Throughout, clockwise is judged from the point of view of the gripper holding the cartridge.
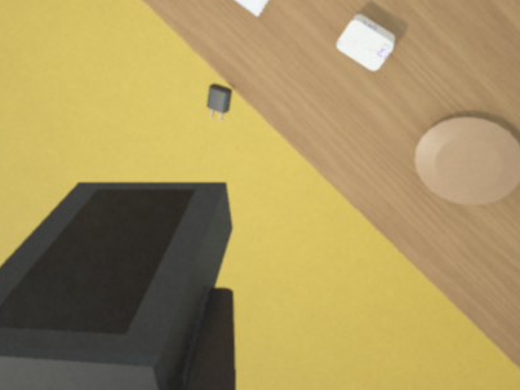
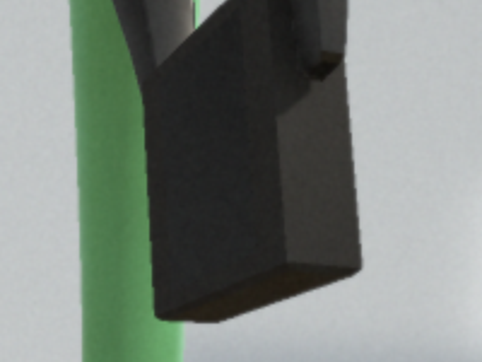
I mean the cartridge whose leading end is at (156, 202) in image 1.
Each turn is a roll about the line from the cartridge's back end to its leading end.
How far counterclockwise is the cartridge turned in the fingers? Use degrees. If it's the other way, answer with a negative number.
+5
